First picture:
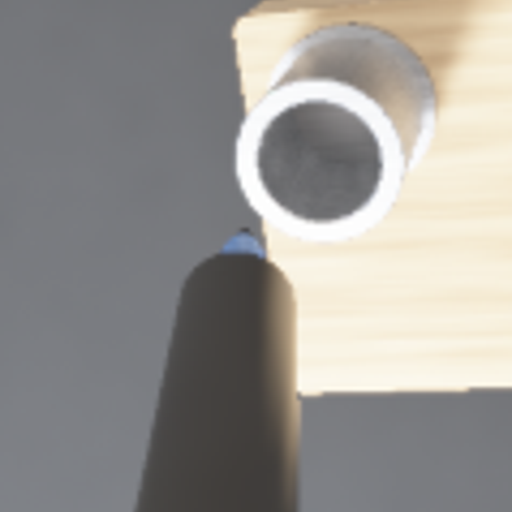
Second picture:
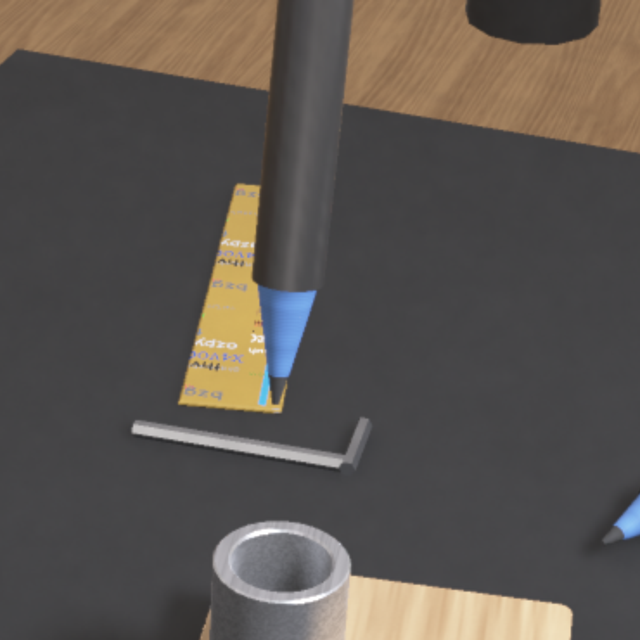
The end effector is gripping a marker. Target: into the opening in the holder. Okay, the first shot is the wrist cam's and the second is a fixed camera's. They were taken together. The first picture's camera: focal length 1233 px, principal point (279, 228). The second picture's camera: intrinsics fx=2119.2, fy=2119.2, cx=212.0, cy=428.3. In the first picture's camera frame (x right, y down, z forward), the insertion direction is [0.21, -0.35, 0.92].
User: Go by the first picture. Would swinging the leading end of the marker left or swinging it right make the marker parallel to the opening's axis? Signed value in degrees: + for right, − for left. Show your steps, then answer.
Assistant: Leading end at (244, 232)
50 mm back along its center line: (227, 414)
If it were straight, that would be at (123, 414)
The difference has a component of 101.2 px right
At about 10.14 px/mm, that's 101.2 / 10.14 = 10.0 mm
Its rear end leans asin(10.0 / 50) = 12° that way, so its leading end points left
Answer: 12
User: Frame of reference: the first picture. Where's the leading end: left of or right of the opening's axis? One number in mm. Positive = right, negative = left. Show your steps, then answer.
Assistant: Leading end at (244, 232), opening at (318, 163)
Gap along the axis ≈ 38.2 mm
Pushed straight in, it lands at (299, 149)
Its miss has a component of 19.3 px left
Scale that way ≈ 6.1 px/mm
Offset = 19.3 / 6.1 = 3.2 mm
Answer: -3.2
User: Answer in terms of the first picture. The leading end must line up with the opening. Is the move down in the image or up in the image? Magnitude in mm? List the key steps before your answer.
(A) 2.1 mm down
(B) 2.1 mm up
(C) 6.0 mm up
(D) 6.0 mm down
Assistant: Leading end at (244, 232), opening at (318, 163)
Gap along the axis ≈ 38.2 mm
Pushed straight in, it lands at (299, 149)
Its miss has a component of 12.6 px up in the image
Scale that way ≈ 5.92 px/mm
Offset = 12.6 / 5.92 = 2.1 mm
Answer: A
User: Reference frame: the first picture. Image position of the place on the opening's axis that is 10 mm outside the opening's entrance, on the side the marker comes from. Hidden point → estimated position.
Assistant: (307, 182)
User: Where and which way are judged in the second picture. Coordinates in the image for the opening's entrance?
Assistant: (281, 560)
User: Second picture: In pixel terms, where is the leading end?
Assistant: (275, 403)
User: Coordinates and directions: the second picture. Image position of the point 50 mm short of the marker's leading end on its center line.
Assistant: (301, 145)
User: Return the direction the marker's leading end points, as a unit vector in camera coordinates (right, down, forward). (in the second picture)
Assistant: [-0.08, 0.93, 0.36]
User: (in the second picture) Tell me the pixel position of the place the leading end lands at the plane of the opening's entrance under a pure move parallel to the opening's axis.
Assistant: (266, 566)
